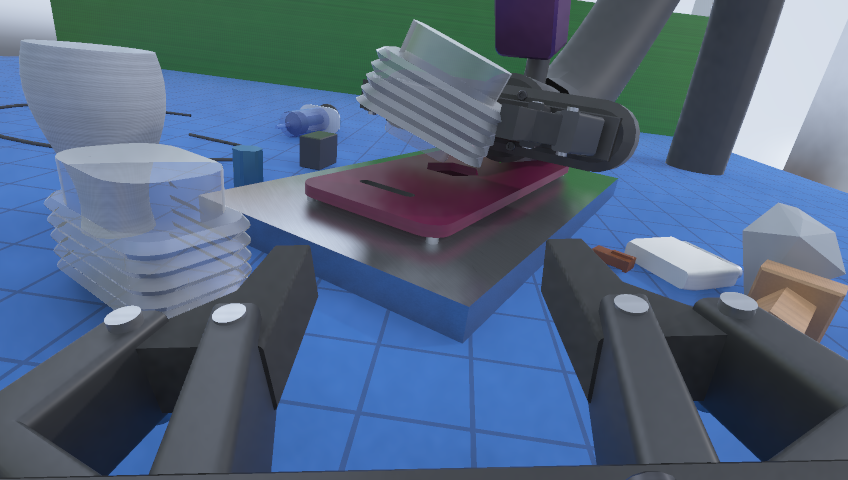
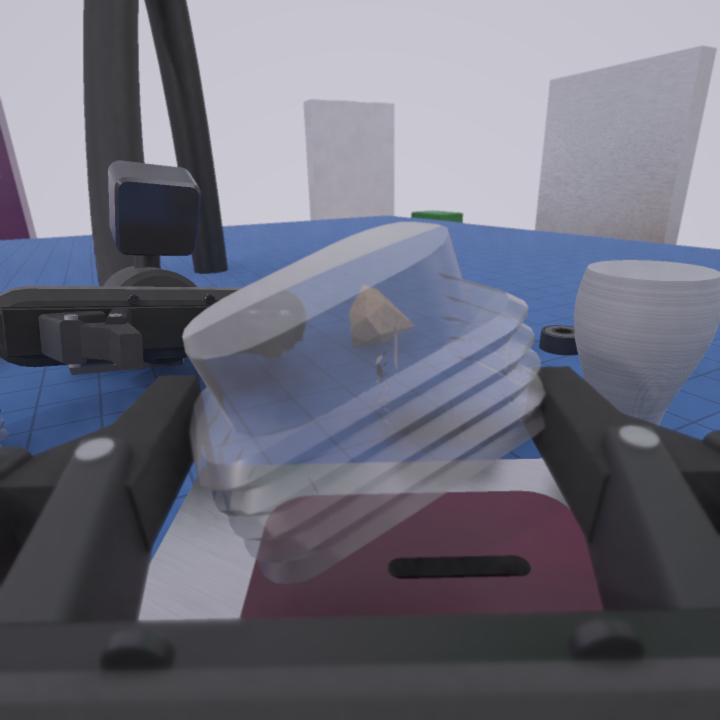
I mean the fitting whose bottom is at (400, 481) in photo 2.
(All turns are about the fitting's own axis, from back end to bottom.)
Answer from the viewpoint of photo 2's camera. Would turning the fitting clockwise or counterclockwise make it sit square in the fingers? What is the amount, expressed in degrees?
23.2° clockwise
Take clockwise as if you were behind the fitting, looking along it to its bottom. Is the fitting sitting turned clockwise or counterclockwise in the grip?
counterclockwise
